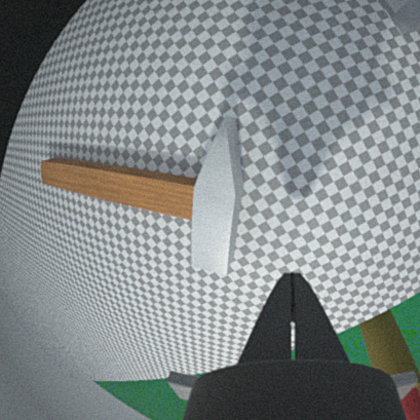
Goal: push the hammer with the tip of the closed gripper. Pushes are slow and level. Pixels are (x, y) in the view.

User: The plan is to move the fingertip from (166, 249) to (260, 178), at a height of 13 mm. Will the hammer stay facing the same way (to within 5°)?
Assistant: No
